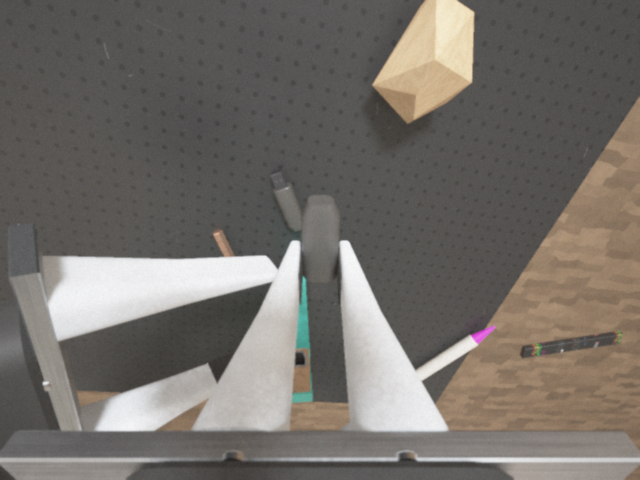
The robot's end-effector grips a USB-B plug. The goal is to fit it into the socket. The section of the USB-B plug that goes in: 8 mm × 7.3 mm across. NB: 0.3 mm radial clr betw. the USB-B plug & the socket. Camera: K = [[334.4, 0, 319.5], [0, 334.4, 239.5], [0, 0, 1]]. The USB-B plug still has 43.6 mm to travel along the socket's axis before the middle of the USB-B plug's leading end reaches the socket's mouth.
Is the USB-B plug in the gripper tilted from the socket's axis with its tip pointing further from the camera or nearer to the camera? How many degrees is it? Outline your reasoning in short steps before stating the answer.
If it were straight, the USB-B plug would be seen about 48° from end-on
It's seen about 41° from end-on
Its rear end leans 48 - 41 = 7° nearer to the camera, so its tip points further from the camera
=> 7° further
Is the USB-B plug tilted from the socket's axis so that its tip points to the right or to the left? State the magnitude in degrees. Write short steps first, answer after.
Tip at [319, 293]
30 mm back along its center line: [320, 241]
If it were straight, that would be at [319, 236]
The difference has a component of 0.1 px to the right
At about 2.52 px/mm, that's 0.1 / 2.52 = 0.0 mm
Its rear end leans asin(0.0 / 30) = 0° that way
=> 0°
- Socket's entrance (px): [296, 358]
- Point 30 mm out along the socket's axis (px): [294, 317]
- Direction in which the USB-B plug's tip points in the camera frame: [-0.01, 0.77, 0.64]
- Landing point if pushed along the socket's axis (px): [319, 356]
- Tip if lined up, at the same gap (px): [292, 295]
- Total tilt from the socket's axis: 7°
